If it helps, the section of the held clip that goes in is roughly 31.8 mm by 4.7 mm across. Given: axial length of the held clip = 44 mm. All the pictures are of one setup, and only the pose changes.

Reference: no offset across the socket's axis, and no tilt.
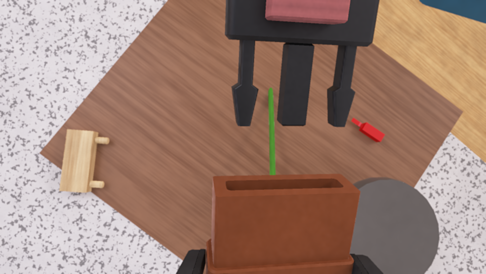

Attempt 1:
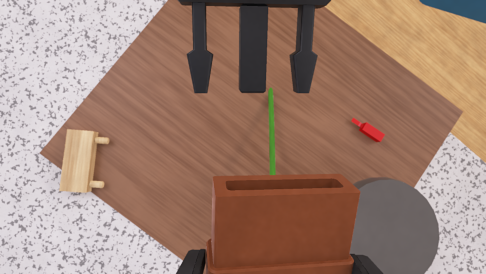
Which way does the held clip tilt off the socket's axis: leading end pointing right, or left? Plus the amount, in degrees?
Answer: Right, 2°
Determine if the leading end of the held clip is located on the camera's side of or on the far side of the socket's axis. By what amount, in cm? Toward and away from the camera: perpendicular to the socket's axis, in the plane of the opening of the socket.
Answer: Camera's side, 0.2 cm
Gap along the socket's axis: 2.5 cm

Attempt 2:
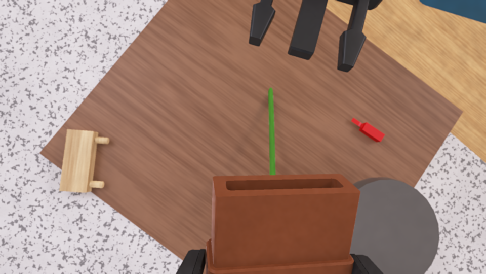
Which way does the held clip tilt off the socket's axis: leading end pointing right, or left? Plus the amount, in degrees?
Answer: Left, 9°
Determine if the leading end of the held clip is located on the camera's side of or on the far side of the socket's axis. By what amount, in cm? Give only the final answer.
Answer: Far side, 0.8 cm
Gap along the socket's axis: 3.5 cm

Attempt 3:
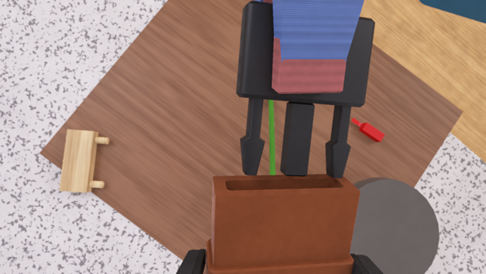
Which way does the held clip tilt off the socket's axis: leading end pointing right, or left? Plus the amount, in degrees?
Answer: 0°
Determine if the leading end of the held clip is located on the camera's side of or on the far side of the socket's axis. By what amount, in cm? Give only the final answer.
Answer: Far side, 0.2 cm
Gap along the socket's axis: 0.2 cm

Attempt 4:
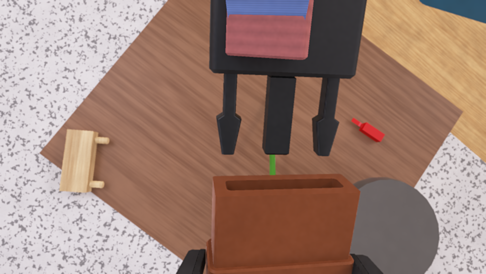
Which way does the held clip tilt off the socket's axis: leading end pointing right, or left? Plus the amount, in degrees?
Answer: 0°
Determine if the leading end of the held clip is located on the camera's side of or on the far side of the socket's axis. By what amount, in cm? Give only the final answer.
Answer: Camera's side, 0.1 cm
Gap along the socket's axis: 0.9 cm

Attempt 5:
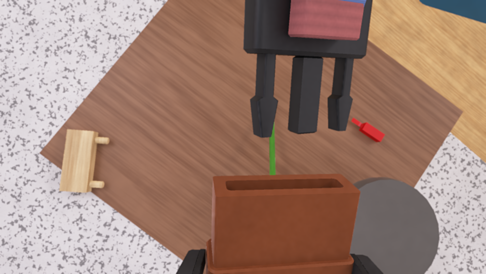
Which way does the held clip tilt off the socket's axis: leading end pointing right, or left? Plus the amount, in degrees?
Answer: Right, 2°
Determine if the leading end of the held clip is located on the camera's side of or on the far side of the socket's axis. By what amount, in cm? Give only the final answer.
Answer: Far side, 0.5 cm
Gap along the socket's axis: 1.4 cm

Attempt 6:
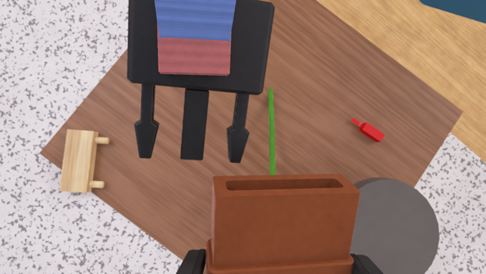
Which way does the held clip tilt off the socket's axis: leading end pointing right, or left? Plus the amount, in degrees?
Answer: Left, 4°
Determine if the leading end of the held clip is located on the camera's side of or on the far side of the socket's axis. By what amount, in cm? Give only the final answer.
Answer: Far side, 0.5 cm
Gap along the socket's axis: 0.4 cm

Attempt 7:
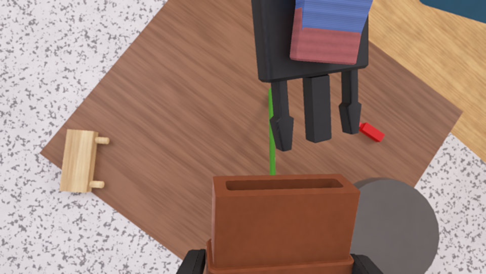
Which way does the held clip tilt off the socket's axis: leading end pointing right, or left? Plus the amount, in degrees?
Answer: Right, 9°
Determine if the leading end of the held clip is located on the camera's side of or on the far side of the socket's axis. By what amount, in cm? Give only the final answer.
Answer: Far side, 1.7 cm
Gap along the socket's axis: 0.9 cm
